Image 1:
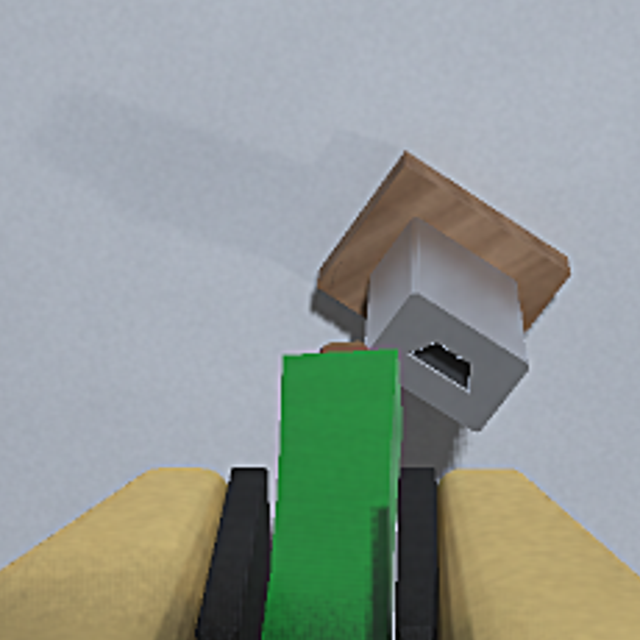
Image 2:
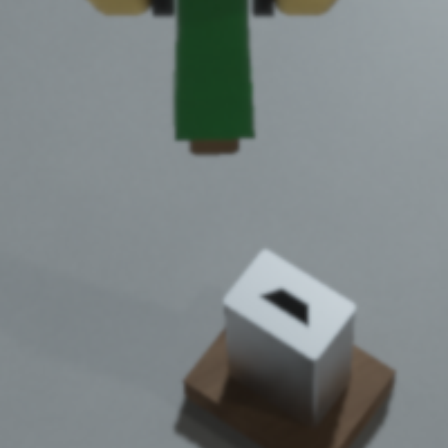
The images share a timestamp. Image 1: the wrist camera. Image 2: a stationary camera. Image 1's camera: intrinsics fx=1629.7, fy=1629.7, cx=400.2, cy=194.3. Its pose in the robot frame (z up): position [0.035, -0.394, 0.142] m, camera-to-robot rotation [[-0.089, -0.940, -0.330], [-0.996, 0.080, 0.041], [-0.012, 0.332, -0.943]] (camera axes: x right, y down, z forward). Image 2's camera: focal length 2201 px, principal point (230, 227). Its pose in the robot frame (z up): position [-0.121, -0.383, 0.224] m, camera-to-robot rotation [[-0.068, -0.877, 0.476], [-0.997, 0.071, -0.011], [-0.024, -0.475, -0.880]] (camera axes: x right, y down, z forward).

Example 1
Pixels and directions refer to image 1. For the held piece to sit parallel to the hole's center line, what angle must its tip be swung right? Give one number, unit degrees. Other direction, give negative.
1
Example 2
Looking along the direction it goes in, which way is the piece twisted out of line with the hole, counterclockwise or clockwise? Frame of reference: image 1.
It's twisted 38° counterclockwise out of line.
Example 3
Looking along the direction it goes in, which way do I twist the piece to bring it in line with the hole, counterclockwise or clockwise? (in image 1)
Twist it 38° clockwise.
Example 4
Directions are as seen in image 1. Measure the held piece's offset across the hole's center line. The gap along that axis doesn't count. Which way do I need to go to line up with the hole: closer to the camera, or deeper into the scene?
Deeper into the scene.
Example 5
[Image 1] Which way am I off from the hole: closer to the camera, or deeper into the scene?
Closer to the camera.
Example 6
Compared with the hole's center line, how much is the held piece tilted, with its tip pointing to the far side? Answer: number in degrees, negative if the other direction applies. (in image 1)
0
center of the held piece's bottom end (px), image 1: (345, 348)
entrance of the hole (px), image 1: (446, 363)
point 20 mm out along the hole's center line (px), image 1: (450, 487)
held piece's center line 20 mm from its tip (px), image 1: (337, 490)
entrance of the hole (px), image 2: (289, 303)
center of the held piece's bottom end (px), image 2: (214, 150)
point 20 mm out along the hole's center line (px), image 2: (289, 209)
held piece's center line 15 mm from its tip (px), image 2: (213, 67)
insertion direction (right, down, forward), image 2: [0.02, 0.48, 0.88]
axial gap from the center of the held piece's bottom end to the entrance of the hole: 16 mm
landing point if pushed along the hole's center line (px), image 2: (219, 228)
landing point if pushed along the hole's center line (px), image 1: (354, 263)
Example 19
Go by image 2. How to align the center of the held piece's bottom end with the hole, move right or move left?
right
